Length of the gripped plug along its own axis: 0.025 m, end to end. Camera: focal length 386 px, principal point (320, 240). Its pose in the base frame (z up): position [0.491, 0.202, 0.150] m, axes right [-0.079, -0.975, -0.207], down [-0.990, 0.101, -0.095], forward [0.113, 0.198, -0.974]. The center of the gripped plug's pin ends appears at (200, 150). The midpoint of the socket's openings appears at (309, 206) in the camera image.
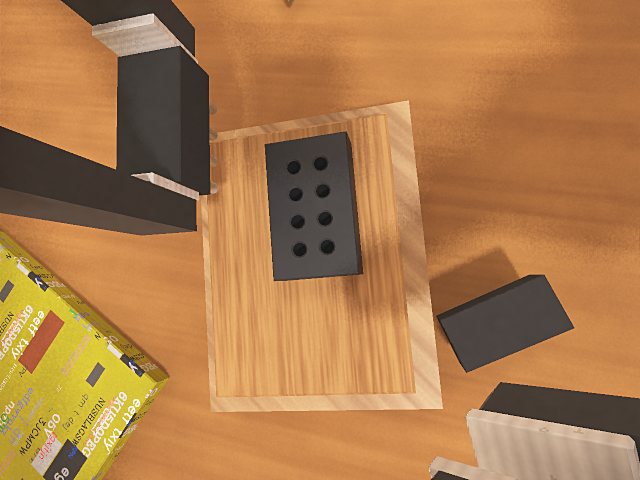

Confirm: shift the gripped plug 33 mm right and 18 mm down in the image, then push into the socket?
No. Turn the gripped plug 2 deg counterclockwise, as seen from its tail end. Then make that move, and guide it straight in.
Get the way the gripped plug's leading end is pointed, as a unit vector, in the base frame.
[0.00, 0.00, -1.00]
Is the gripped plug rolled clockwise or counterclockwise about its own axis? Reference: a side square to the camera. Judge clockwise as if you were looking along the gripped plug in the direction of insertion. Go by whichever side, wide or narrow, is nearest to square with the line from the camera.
Counterclockwise
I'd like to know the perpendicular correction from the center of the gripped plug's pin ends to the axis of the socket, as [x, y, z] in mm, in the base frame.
[-20.2, -31.2, 0.0]
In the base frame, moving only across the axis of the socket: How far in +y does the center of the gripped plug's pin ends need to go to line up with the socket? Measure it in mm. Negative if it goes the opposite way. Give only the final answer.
-31
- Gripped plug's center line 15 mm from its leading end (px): (171, 131)
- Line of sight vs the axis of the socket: 17 deg
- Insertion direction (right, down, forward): [0.21, 0.09, 0.97]
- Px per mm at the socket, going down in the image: 3.5
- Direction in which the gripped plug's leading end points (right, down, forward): [0.21, 0.09, 0.97]
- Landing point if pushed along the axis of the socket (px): (205, 153)
